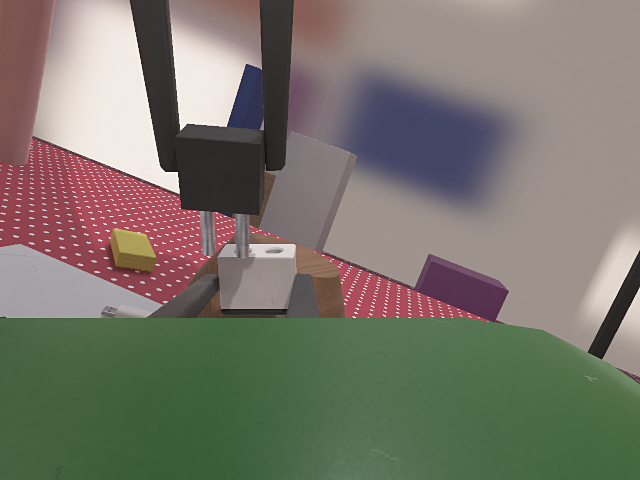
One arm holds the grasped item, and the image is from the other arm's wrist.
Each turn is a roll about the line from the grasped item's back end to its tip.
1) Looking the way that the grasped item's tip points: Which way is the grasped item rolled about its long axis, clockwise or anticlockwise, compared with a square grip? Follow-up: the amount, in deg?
5° clockwise
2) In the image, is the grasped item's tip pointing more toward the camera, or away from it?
away
